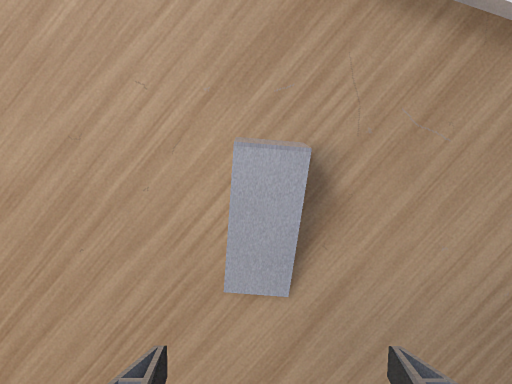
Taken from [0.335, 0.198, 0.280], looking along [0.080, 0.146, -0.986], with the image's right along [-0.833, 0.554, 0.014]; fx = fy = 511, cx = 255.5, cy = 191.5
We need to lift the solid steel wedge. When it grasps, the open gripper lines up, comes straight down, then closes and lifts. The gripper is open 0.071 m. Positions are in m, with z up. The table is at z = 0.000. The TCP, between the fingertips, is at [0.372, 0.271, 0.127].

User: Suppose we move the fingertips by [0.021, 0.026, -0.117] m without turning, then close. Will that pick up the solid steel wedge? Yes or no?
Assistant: No

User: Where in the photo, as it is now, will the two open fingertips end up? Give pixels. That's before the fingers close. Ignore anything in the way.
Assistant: [196, 313] and [323, 314]

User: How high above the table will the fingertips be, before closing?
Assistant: 0.010 m
